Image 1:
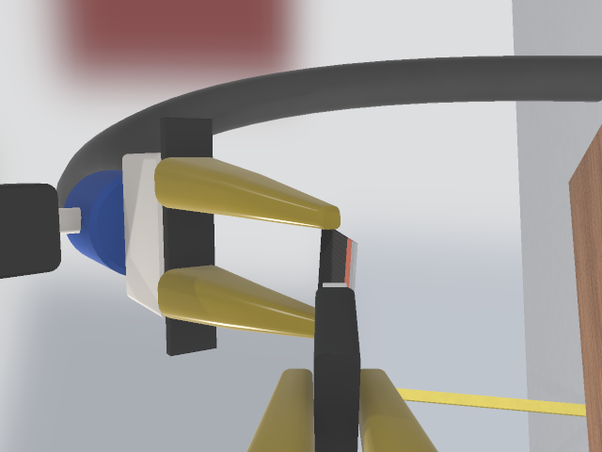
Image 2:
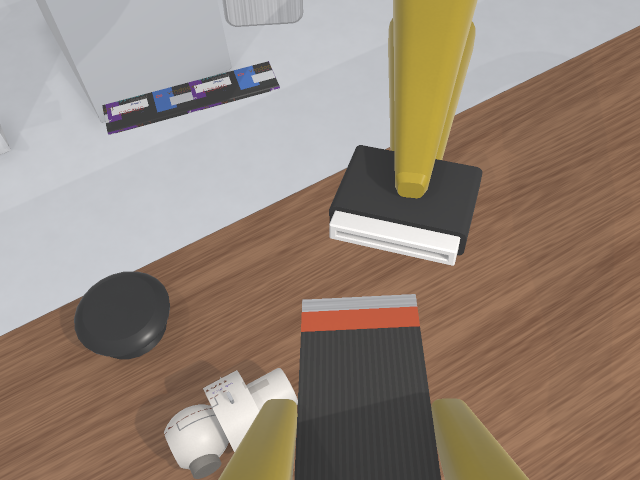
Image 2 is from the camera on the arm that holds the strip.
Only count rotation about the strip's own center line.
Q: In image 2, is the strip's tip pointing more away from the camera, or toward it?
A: away

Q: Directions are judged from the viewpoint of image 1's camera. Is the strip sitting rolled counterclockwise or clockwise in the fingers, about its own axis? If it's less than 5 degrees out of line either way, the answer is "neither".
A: neither

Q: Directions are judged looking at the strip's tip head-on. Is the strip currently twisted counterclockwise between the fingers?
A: no

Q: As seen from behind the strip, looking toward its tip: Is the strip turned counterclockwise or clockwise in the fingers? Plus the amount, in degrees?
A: counterclockwise, 4 degrees

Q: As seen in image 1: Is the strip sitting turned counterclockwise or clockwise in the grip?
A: clockwise
